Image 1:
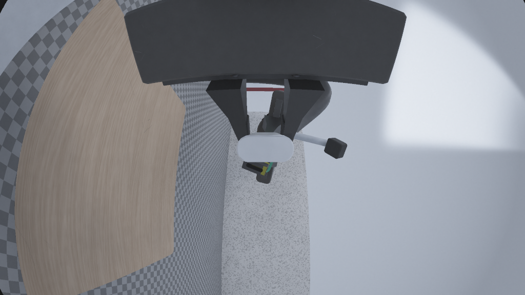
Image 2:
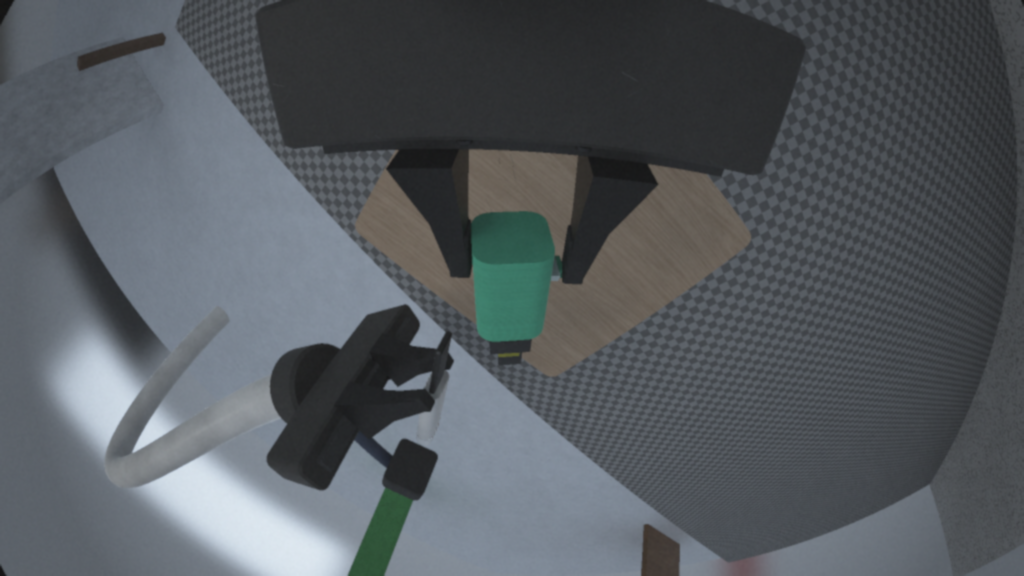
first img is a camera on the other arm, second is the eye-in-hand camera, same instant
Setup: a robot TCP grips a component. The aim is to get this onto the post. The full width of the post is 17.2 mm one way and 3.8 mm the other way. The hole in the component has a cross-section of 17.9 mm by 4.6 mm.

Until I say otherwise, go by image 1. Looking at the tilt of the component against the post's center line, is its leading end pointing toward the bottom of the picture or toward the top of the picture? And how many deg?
11 deg down

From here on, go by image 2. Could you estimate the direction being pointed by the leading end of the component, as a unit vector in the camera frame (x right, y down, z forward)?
[-0.04, 0.67, 0.74]

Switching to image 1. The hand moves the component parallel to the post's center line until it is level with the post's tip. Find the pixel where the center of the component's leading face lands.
(254, 168)

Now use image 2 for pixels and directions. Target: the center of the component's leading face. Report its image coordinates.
(507, 344)

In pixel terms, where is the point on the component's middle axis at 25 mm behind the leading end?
(508, 314)

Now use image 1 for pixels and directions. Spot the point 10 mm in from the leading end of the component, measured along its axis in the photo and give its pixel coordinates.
(256, 163)

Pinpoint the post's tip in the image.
(265, 137)

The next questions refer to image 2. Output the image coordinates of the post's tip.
(444, 341)

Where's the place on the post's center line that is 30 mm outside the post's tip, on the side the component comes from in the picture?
(453, 298)

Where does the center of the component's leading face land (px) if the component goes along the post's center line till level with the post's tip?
(506, 347)

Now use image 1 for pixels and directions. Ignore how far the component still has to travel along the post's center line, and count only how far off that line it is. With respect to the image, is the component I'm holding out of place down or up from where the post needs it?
down

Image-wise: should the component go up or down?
Up

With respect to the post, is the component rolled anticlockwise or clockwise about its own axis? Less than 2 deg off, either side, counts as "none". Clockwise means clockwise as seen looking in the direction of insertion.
anticlockwise

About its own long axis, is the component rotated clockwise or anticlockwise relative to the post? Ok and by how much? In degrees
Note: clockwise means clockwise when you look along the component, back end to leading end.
20 deg anticlockwise

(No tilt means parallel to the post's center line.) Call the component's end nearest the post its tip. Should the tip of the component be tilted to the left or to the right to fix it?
The tip should be tilted to the right.

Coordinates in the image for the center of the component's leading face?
(254, 167)

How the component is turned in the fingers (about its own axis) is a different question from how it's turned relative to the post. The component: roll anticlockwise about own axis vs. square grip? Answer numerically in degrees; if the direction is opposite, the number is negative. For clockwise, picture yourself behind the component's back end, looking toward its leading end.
8

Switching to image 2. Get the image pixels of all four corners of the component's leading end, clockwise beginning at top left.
(494, 326), (516, 324), (521, 364), (498, 365)

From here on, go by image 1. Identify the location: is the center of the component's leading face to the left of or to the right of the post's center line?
left

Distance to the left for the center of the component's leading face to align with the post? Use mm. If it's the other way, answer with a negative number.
-11.0

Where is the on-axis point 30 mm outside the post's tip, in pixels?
(265, 135)

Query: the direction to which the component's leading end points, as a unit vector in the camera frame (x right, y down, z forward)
[-0.18, 0.31, -0.93]

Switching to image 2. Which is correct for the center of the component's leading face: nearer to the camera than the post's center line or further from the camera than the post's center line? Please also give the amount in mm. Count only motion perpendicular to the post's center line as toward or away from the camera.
8.2 mm further

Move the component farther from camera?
No

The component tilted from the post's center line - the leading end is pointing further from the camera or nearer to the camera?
further

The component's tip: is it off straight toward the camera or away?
Away, by 9°.
